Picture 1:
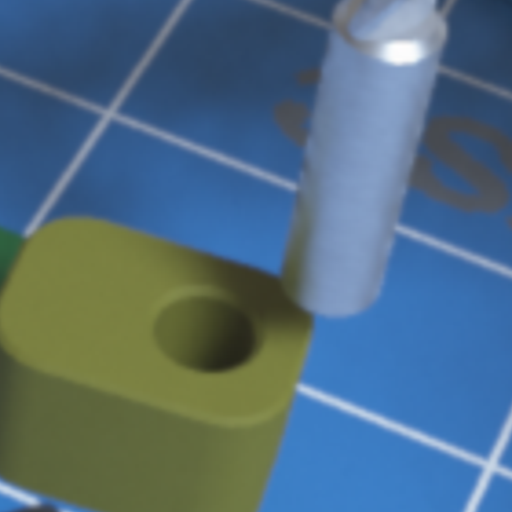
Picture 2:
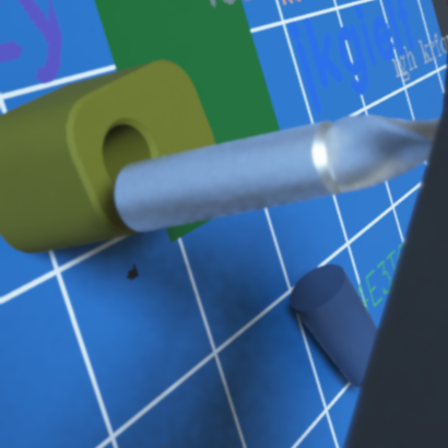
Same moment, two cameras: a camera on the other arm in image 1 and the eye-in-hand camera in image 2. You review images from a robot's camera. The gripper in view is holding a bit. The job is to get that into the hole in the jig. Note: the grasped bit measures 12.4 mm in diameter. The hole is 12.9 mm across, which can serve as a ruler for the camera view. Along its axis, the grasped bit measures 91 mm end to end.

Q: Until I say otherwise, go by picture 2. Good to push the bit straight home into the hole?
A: No. Swing the bit's rear end 2.4 degrees towards the camera, pivoting on its leading end. Shift the bit 8 mm up in the image and 11 mm away from the camera. Then slide it straight in.
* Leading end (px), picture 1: (328, 287)
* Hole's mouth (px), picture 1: (206, 328)
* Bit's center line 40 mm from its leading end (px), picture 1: (390, 20)
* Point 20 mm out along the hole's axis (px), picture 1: (233, 211)
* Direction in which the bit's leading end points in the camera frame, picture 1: [-0.07, 0.59, 0.81]
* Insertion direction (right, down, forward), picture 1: [-0.10, 0.56, 0.82]
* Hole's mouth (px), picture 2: (131, 155)
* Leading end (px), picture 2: (133, 198)
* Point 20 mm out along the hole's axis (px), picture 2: (218, 136)
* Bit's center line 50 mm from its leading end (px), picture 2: (390, 145)
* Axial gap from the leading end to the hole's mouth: 8 mm
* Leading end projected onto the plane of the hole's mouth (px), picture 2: (95, 205)
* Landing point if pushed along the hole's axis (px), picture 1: (314, 335)
